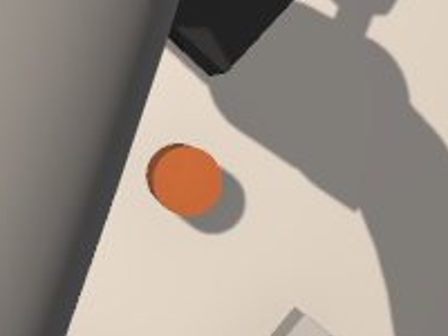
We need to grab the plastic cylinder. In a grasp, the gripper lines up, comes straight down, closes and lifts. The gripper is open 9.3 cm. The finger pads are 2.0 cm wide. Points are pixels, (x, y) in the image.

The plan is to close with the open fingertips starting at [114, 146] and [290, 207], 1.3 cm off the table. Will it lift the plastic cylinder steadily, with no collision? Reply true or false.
true
